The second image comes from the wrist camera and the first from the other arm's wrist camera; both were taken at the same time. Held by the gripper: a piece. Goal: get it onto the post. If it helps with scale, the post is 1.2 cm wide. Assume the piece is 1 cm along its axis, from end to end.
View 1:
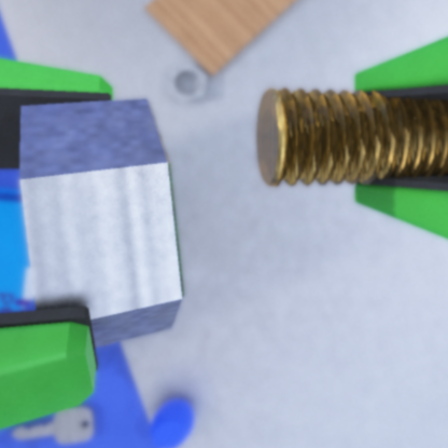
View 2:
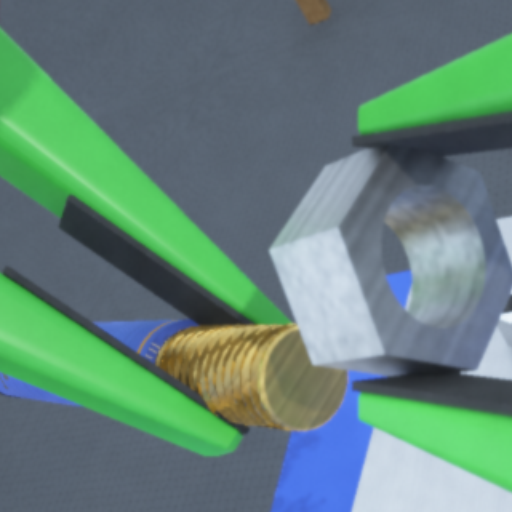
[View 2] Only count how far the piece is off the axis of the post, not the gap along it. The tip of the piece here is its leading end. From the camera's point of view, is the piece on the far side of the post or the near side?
The near side
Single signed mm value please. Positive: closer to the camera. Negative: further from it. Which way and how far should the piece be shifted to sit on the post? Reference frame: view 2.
-1.5
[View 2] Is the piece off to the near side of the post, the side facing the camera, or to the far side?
near
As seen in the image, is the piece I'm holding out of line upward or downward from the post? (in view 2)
upward
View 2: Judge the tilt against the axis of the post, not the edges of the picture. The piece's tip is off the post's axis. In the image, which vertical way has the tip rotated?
Down
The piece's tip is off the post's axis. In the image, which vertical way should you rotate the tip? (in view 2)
Up
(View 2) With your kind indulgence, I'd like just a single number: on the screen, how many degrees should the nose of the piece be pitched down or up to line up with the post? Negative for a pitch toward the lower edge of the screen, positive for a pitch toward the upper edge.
+6.3°
